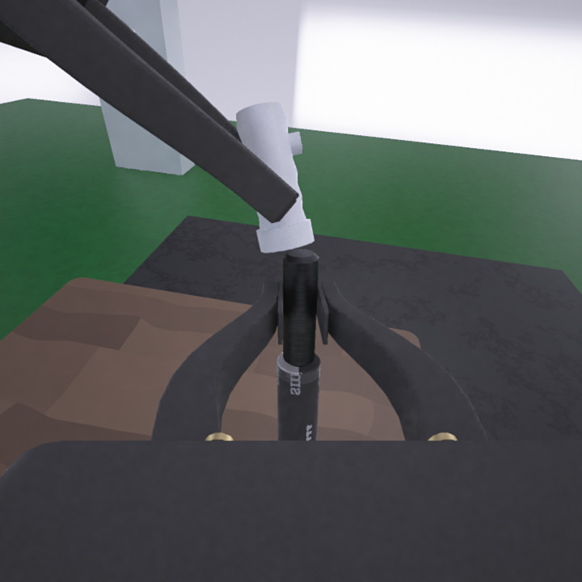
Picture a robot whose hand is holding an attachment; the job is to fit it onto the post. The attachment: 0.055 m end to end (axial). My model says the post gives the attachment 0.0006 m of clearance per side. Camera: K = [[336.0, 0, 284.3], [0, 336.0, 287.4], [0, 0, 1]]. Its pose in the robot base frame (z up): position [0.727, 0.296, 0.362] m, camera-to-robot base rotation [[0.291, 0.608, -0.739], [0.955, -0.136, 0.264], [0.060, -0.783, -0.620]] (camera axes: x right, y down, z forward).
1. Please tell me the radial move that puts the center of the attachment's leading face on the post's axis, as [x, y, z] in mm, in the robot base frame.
[2.0, 5.5, 0.4]
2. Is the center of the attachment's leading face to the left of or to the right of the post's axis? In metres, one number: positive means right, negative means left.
-0.006
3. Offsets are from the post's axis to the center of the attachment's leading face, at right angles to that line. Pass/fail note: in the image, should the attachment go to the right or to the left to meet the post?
To the right
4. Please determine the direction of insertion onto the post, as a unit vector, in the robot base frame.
[0.26, -0.02, -0.96]
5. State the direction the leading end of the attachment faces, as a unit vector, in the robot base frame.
[0.45, 0.13, -0.88]
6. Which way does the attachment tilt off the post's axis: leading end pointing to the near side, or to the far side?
near side
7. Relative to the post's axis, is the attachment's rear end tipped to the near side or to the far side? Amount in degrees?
far side, 8 degrees
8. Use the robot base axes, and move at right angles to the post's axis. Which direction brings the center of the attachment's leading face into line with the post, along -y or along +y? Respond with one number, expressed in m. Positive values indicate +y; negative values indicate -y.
0.005
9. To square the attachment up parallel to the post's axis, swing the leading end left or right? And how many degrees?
left, 12 degrees
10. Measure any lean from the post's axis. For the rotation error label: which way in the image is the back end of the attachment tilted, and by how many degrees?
Left, 12°
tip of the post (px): [300, 253]
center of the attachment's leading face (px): [287, 246]
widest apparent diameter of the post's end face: 27 px
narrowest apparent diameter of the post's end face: 8 px
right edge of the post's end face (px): [314, 253]
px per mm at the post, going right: 2.3
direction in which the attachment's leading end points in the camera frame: [0.21, 0.95, 0.25]
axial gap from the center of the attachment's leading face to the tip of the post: 0.003 m
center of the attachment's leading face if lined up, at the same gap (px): [301, 246]
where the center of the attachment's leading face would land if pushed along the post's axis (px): [287, 252]
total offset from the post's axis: 0.006 m
